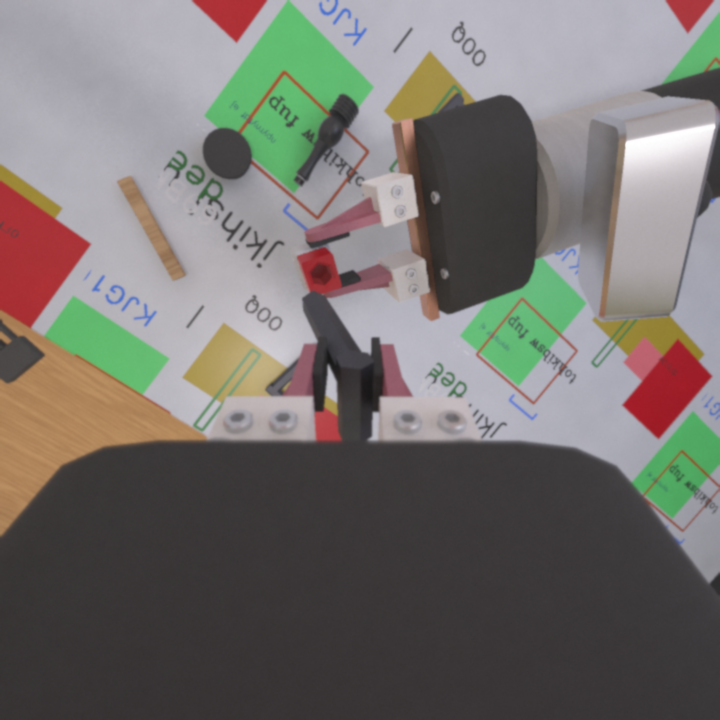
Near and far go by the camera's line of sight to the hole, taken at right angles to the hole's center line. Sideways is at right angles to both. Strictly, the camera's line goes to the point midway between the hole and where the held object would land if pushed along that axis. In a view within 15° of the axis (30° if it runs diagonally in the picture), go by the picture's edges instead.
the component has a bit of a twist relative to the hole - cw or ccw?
cw
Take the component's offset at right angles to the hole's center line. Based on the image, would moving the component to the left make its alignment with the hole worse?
Yes
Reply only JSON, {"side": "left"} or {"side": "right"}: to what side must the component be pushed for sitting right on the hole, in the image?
{"side": "right"}
